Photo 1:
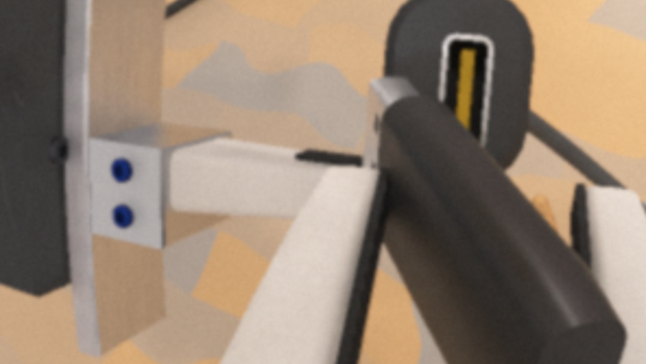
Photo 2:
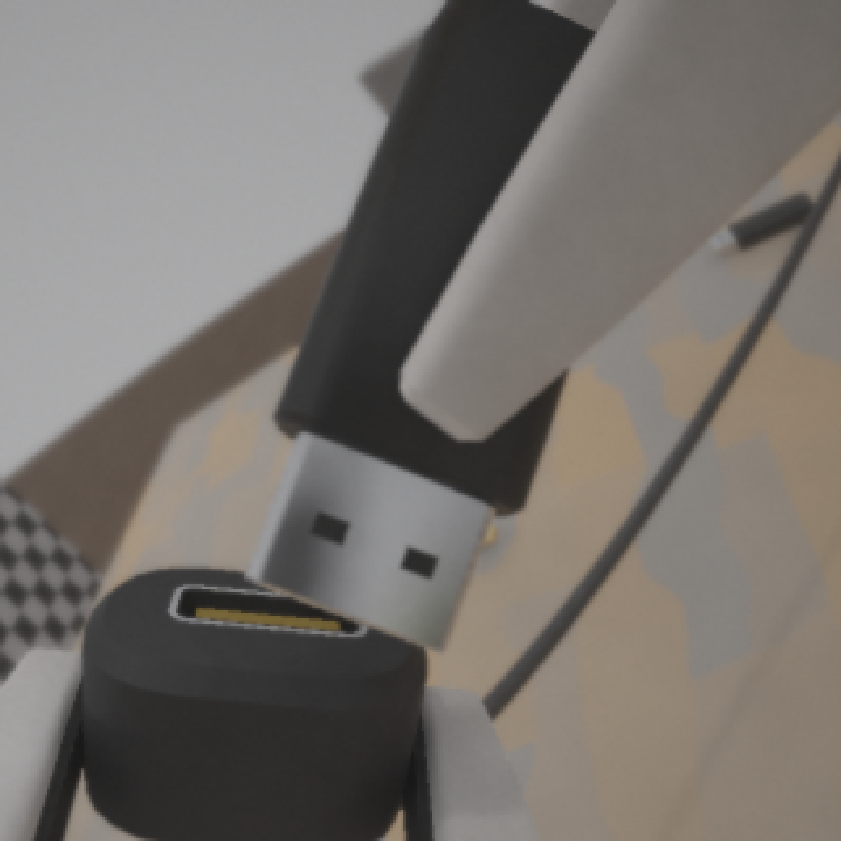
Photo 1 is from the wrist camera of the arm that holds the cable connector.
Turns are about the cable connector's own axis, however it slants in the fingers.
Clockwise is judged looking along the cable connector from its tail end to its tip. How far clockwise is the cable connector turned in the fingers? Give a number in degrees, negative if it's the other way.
4
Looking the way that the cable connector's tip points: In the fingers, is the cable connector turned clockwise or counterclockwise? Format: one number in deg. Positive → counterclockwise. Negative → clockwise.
-4
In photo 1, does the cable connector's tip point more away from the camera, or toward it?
away
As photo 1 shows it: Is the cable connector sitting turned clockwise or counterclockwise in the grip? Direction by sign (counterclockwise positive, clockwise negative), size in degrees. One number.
-4
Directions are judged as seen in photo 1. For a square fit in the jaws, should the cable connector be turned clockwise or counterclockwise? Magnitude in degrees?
4° counterclockwise
